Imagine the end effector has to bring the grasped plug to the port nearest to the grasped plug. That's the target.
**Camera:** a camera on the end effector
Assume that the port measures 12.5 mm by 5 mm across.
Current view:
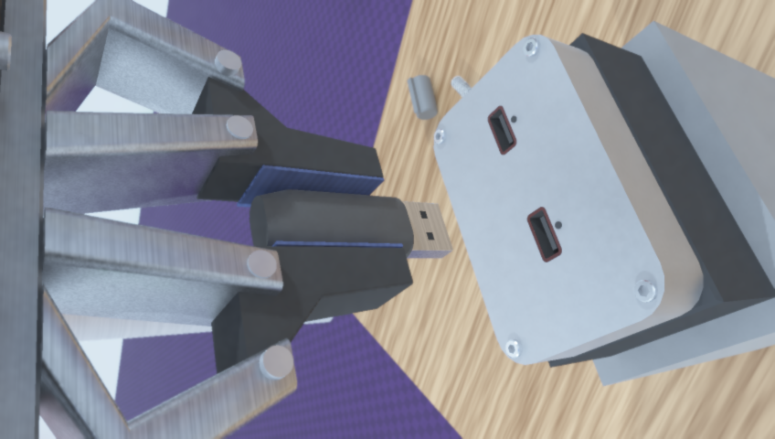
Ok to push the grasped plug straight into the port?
Yes. It's lined up and straight, so slide it straight in.
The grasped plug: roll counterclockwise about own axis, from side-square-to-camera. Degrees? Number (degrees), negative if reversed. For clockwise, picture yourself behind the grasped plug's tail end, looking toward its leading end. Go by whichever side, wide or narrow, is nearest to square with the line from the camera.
28
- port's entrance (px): (544, 234)
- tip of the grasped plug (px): (440, 230)
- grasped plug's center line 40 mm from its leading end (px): (277, 225)
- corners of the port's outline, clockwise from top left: (529, 218), (542, 209), (559, 251), (545, 259)
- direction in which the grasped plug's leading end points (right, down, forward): [0.81, 0.03, 0.58]
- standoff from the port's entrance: 36.7 mm
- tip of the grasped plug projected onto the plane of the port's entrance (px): (544, 234)
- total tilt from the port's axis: 0 deg
